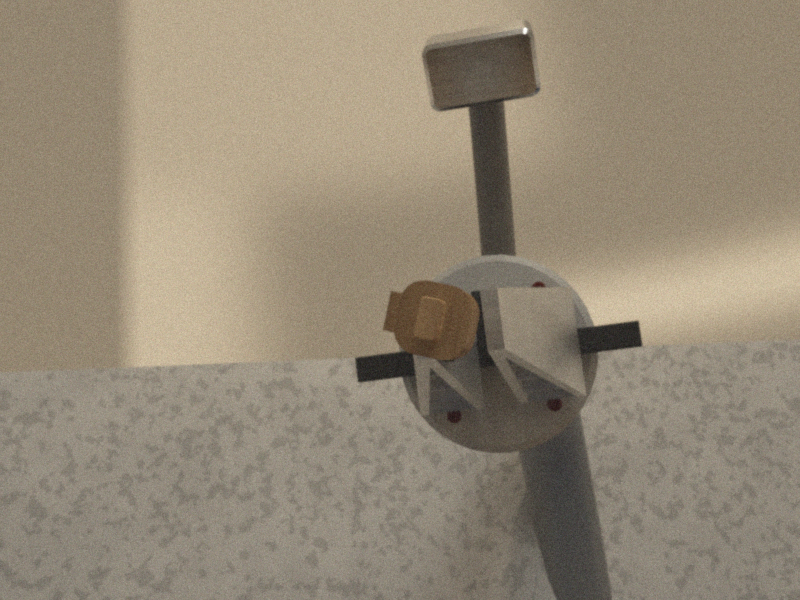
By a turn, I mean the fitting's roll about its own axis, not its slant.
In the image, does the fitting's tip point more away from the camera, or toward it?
Toward
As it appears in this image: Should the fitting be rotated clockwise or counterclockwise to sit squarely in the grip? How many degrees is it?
Counterclockwise, 19.5°
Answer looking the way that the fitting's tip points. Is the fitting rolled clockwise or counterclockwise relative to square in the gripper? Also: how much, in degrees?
Counterclockwise, 19.5°
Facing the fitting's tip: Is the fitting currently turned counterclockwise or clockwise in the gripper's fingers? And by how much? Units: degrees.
Clockwise, 19.5°
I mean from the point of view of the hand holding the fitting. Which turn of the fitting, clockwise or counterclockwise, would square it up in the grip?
Clockwise
